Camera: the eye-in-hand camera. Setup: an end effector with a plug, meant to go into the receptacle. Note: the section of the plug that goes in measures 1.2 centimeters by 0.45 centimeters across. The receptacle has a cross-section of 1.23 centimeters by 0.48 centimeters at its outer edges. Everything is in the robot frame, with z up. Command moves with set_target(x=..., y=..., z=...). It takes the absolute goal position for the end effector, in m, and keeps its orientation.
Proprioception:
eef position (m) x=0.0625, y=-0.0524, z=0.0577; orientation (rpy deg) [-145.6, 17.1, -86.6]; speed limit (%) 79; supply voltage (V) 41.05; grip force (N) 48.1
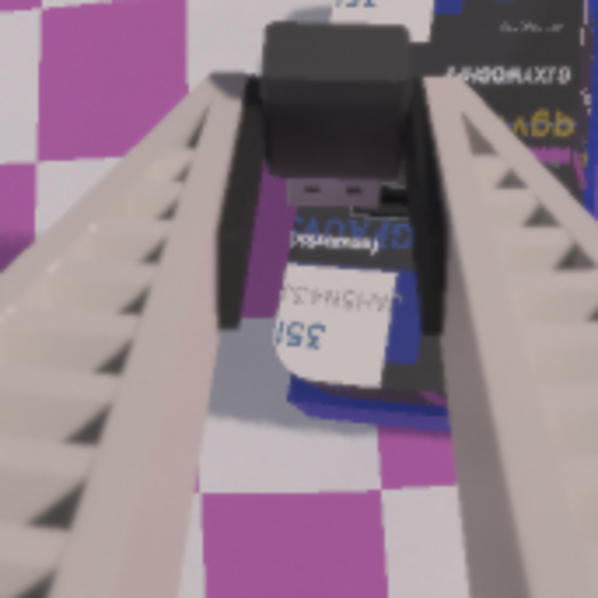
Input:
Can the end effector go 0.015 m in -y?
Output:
set_target(x=0.0625, y=-0.0674, z=0.0577)
